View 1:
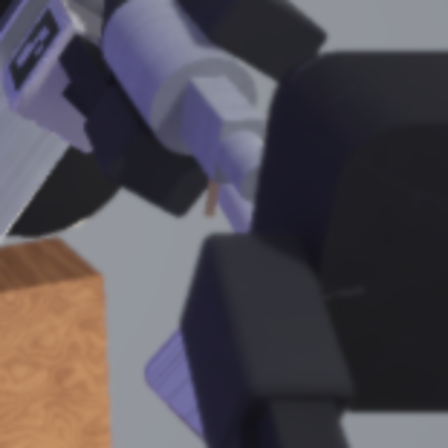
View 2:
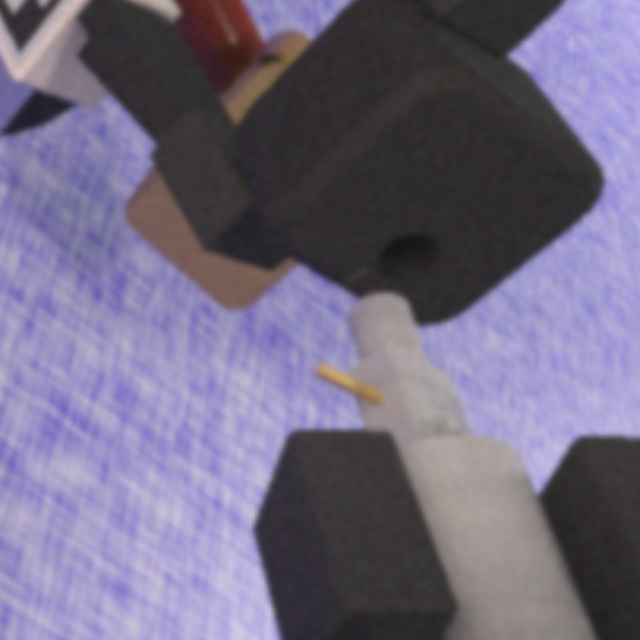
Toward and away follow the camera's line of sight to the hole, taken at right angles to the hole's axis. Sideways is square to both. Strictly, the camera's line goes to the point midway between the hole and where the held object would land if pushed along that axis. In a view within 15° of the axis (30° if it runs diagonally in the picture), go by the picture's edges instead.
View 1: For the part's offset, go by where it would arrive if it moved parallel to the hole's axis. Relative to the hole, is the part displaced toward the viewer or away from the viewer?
Away from the viewer

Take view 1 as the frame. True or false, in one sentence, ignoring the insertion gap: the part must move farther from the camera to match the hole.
False, it must not move farther from the camera.

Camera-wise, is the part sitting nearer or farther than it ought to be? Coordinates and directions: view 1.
farther

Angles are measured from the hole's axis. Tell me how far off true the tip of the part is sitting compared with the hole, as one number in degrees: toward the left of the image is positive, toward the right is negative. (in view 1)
-2°

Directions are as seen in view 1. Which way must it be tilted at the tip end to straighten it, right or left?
left

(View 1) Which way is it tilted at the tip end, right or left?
right

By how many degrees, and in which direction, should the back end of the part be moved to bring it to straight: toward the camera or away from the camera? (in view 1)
8°, away from the camera

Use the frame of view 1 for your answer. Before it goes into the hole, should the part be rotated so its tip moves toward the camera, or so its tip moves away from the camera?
It should be rotated so its tip moves toward the camera.

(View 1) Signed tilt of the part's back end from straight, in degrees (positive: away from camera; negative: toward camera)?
-8°

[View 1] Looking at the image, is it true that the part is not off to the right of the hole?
Yes
